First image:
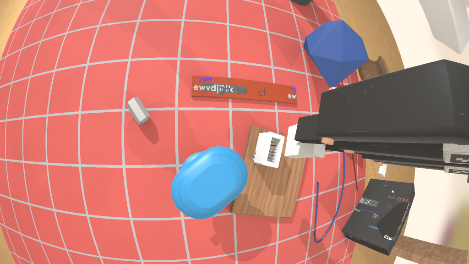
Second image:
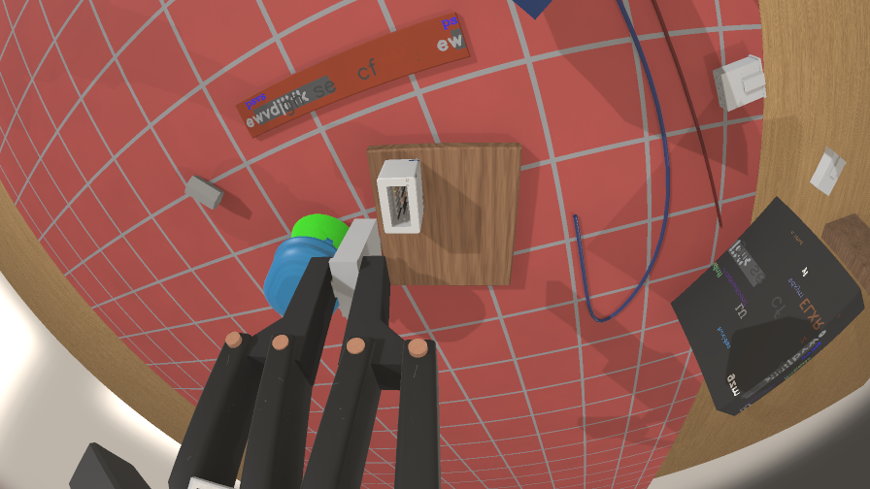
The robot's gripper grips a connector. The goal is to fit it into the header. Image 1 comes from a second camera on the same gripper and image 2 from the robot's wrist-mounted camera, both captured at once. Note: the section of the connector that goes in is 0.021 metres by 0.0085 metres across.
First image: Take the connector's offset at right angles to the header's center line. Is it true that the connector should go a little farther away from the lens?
Yes
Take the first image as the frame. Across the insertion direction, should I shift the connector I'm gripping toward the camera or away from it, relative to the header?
I should shift it away from the camera.
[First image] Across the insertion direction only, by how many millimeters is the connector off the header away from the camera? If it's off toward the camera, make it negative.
-5.1 mm
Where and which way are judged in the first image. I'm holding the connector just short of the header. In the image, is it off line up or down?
up
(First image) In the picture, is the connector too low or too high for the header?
It's too high in the picture.
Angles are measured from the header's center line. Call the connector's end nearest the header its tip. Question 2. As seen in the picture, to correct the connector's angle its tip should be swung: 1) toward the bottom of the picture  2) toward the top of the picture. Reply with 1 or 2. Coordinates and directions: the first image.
2
